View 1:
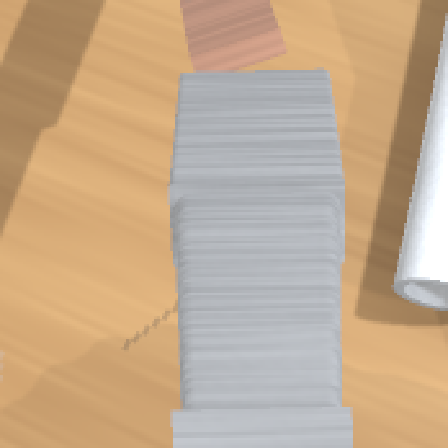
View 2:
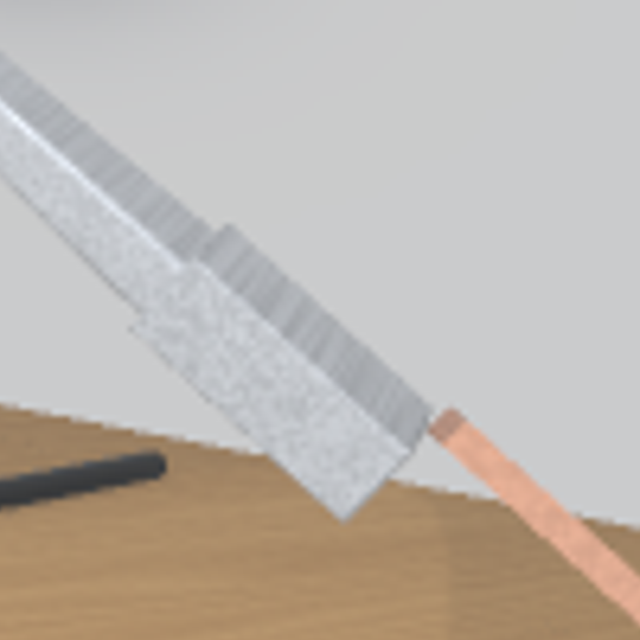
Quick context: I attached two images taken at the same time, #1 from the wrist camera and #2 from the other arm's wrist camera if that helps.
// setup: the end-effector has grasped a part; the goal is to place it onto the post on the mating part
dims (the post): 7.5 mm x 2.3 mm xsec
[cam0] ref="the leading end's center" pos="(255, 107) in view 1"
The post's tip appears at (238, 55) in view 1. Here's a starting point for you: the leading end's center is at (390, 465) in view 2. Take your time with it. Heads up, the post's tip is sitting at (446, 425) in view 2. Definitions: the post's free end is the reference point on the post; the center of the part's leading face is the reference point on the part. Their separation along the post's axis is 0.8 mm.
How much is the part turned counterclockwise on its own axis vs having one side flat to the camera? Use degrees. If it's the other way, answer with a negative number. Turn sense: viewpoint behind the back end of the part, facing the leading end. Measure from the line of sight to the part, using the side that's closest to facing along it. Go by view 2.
-17

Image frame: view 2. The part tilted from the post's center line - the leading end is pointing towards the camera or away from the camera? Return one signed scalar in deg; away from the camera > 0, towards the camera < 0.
-6

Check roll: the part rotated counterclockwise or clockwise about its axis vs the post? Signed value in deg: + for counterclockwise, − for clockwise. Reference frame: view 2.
-16
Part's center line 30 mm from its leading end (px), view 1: (259, 317)
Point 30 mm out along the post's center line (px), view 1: (287, 237)
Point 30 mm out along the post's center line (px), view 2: (107, 119)
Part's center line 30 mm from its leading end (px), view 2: (54, 160)
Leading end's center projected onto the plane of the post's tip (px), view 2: (399, 473)
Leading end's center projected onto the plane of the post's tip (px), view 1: (254, 103)
